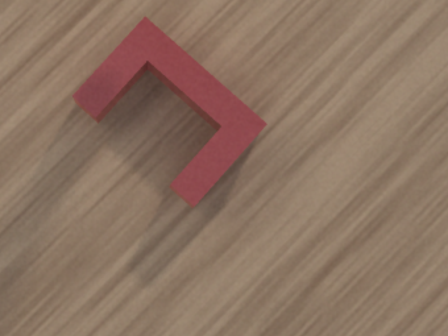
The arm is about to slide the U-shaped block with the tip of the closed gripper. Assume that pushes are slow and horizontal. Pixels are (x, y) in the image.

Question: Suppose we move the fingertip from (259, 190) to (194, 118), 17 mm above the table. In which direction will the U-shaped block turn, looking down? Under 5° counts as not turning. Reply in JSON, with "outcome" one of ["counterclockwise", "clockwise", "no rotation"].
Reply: {"outcome": "no rotation"}
